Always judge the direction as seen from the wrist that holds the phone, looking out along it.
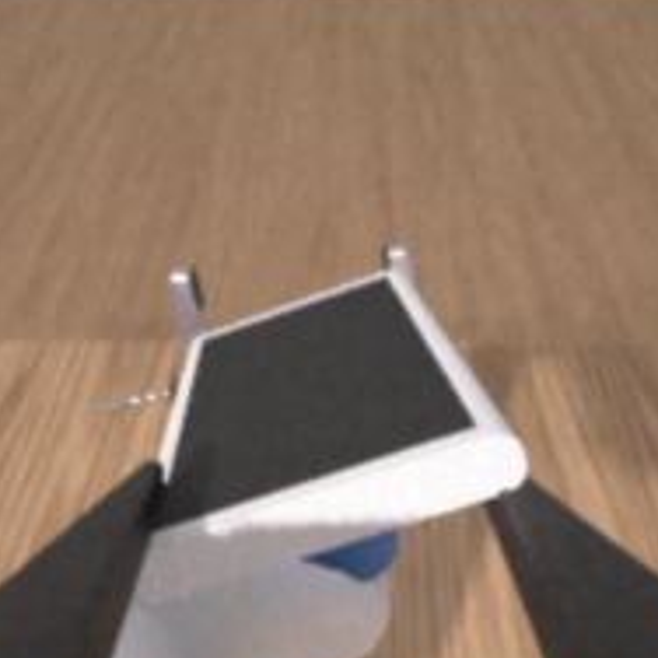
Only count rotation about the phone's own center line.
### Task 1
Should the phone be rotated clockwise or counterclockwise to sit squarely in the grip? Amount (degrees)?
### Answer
17° clockwise
